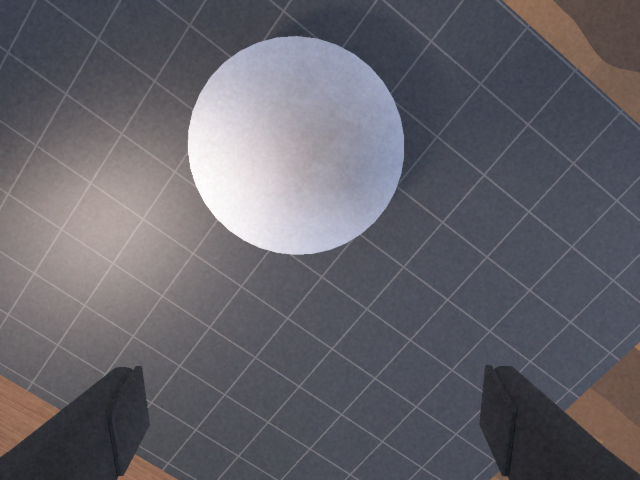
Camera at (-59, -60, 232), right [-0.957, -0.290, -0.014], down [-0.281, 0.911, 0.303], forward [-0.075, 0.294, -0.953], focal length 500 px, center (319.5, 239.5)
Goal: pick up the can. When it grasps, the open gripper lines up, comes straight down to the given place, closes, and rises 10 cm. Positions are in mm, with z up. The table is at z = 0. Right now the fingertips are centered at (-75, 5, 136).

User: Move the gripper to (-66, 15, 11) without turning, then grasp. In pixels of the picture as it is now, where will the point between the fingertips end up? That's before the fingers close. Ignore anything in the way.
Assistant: (295, 247)

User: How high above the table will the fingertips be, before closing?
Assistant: 11 mm

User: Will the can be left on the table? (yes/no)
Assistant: yes

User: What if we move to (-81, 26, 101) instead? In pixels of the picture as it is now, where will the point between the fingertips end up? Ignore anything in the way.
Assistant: (313, 387)

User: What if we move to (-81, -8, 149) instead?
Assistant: (358, 389)

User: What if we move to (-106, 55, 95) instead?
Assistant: (361, 468)
